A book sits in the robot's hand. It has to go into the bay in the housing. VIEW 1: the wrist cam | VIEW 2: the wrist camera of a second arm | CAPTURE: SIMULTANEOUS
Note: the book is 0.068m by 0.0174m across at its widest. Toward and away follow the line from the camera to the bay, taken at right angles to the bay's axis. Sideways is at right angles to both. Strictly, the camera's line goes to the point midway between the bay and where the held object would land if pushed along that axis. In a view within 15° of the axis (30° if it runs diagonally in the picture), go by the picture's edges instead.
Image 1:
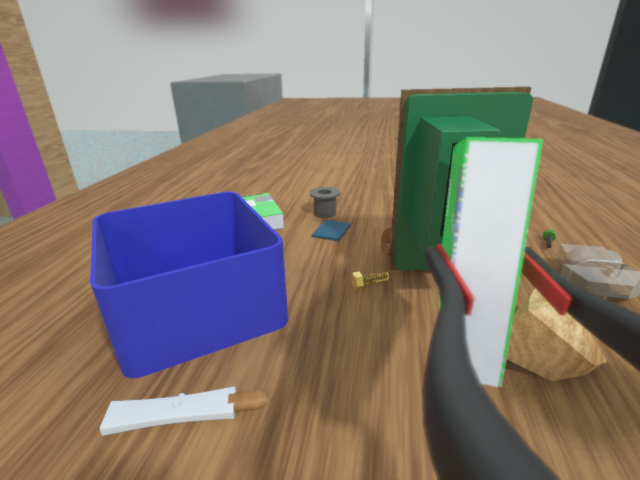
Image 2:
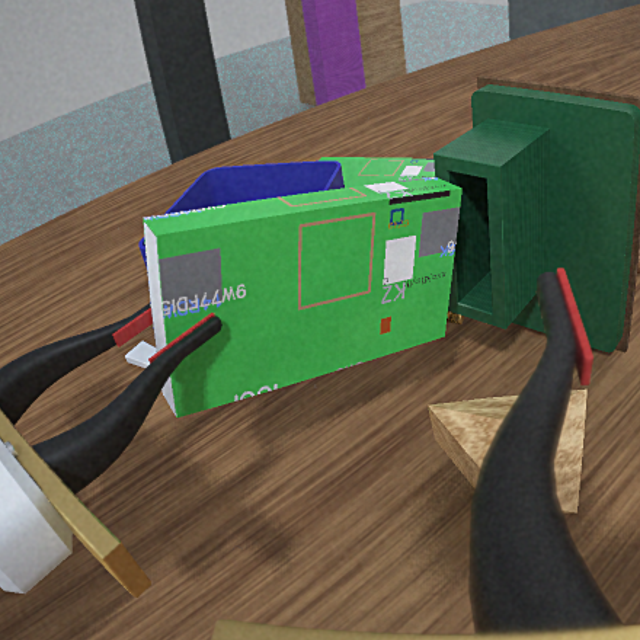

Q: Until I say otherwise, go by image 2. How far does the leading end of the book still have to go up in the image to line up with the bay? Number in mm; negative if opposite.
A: -4.8
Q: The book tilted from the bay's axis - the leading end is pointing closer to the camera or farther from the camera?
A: Closer
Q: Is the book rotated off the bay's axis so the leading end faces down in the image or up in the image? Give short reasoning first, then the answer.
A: Leading end at [440, 258]
50 mm back along its center line: [339, 281]
If it were straight, that would be at [367, 322]
The difference has a component of 49.8 px up in the image
At about 2.63 px/mm, that's 49.8 / 2.63 = 18.9 mm
Its tail end leans asin(18.9 / 50) = 22° that way, so its leading end points down in the image
=> Down
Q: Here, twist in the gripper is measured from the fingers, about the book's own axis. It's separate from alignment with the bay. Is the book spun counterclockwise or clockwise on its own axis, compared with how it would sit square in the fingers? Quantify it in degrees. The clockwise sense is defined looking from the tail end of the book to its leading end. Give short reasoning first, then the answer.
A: Across its leading end, its midline runs from [432, 328] to [448, 182]
Square in the fingers, that would run from [434, 329] to [446, 181]
So it's rolled about 2° clockwise
=> Clockwise, 2 degrees
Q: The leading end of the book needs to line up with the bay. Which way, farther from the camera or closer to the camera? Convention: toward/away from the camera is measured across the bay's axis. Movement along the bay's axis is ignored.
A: Closer
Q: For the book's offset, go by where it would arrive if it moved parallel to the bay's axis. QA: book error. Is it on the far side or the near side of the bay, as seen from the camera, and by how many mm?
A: Far side, 1.8 mm
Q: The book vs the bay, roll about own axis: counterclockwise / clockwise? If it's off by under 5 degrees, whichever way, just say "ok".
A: ok
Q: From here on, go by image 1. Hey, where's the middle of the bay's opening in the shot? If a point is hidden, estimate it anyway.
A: [460, 200]
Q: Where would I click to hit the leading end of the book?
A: [462, 208]
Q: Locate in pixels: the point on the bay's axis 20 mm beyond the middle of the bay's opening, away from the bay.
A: [472, 213]
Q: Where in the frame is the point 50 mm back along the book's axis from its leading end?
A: [468, 223]
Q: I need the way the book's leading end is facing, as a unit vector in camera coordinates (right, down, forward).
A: [0.30, -0.21, 0.93]
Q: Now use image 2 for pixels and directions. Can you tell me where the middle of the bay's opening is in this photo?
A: [470, 246]
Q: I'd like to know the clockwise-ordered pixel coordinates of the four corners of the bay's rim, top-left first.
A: [447, 171], [485, 179], [491, 313], [457, 303]
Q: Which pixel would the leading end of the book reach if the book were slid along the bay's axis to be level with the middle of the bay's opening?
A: [461, 240]
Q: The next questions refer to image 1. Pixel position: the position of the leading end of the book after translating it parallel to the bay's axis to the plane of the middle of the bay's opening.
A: [452, 197]
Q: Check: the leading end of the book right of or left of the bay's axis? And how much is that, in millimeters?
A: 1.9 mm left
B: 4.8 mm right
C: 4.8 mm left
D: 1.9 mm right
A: C
